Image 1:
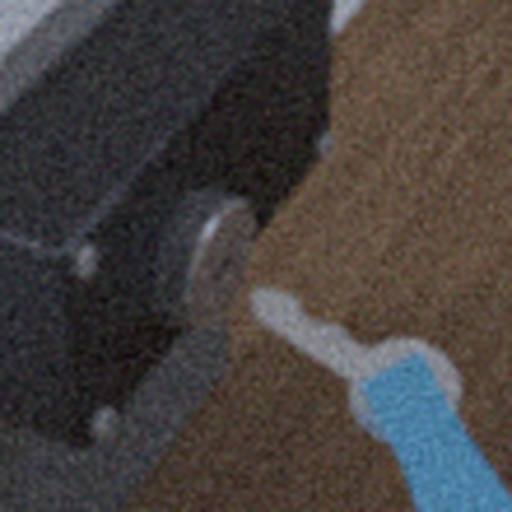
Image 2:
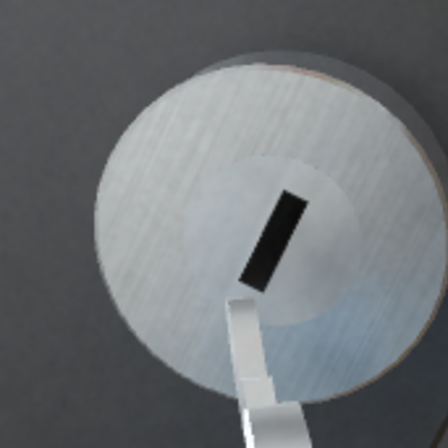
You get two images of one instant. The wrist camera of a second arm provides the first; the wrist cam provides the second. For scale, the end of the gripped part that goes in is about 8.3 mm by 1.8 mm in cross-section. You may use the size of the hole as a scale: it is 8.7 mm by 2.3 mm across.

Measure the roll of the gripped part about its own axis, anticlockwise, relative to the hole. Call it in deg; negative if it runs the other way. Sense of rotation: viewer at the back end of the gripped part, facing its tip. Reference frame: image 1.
29

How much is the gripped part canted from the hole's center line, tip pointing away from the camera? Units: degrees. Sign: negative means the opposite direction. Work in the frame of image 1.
-13

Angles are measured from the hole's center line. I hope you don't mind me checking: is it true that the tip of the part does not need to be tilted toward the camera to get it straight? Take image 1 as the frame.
Yes

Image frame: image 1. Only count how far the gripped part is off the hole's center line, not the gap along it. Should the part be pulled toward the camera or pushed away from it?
pushed

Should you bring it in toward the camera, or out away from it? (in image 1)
Out away from it

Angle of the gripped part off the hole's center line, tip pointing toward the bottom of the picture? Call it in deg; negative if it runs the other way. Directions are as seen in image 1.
-14

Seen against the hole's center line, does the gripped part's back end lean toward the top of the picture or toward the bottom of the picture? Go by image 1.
Down
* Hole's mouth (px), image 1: (222, 267)
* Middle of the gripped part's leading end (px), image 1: (255, 293)
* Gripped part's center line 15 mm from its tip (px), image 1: (316, 334)
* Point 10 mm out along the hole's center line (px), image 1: (265, 283)
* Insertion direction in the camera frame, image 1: [-0.90, -0.35, 0.25]
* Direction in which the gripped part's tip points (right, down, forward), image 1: [-0.83, -0.56, 0.02]
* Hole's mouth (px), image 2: (273, 241)
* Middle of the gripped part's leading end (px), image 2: (238, 310)
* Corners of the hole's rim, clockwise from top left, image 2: (283, 189), (309, 201), (263, 293), (238, 281)
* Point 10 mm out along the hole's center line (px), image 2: (248, 275)
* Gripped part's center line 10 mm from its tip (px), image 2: (251, 373)
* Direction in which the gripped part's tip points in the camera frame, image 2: [-0.30, -0.43, 0.85]
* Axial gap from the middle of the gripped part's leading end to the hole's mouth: 9.2 mm
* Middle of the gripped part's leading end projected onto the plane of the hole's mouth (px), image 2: (262, 277)
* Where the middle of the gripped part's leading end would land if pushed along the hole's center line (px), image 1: (214, 278)
